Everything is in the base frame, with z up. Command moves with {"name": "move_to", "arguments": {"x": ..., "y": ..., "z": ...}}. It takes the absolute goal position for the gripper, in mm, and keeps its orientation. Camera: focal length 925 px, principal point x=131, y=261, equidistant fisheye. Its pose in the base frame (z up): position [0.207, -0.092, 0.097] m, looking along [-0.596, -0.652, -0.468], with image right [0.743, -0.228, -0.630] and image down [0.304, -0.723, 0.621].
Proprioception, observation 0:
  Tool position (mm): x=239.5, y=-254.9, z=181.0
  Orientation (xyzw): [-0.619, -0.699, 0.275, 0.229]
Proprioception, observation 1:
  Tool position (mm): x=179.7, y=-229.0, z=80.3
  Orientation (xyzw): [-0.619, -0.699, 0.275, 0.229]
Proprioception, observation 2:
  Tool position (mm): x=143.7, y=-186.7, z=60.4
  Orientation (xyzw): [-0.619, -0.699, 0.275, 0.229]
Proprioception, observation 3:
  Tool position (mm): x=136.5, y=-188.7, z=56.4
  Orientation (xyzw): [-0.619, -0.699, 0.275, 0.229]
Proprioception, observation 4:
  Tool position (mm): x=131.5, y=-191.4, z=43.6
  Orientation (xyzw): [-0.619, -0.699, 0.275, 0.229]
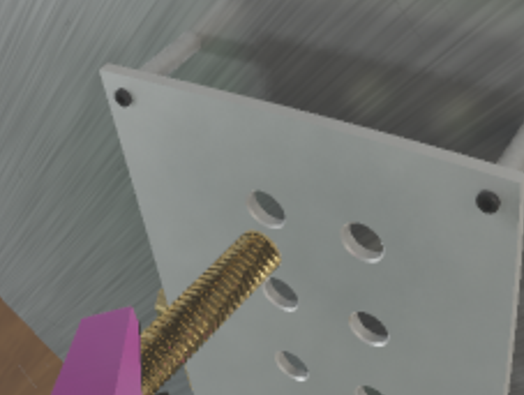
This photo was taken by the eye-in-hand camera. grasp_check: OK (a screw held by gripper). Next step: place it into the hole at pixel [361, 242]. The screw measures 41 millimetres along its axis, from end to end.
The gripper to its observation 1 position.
{"name": "move_to", "arguments": {"x": 179.7, "y": -229.0, "z": 80.3}}
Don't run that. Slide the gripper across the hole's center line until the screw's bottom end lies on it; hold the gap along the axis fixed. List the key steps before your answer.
Now at x=131.5, y=-191.4, z=43.6
Move by x=2.0, y=-19.8, z=0.0
x: 131.5 + 2.0 = 133.5
y: -191.4 - 19.8 = -211.2
z: 43.6 + 0.0 = 43.6
Answer: {"name": "move_to", "arguments": {"x": 133.5, "y": -211.2, "z": 43.6}}
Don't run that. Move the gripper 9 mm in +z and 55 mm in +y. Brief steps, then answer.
Now at x=131.5, y=-191.4, z=43.6
Move by x=0.0, y=55.0, z=9.0
x: 131.5 + 0.0 = 131.5
y: -191.4 + 55.0 = -136.4
z: 43.6 + 9.0 = 52.6
Answer: {"name": "move_to", "arguments": {"x": 131.5, "y": -136.4, "z": 52.6}}
